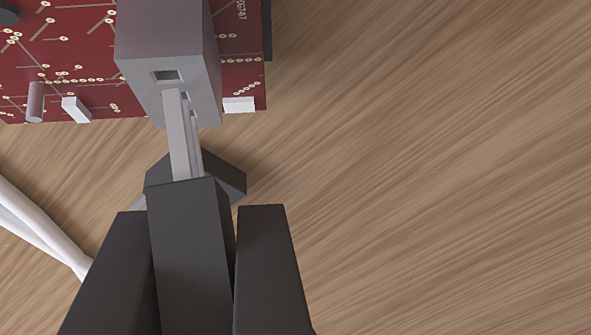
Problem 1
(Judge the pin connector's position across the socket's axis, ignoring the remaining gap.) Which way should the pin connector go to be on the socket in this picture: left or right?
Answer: left
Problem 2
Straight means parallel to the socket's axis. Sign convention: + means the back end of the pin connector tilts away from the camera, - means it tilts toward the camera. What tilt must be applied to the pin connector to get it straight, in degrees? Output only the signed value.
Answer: -6
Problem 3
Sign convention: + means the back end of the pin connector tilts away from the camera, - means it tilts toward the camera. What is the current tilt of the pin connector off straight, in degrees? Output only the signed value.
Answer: +6
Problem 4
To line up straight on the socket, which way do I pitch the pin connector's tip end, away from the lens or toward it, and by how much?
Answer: Away from the lens, 6°
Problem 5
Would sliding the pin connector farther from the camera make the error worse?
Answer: No
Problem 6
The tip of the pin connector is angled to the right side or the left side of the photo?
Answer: It is angled to the left side.
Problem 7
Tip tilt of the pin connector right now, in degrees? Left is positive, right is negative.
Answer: +8°
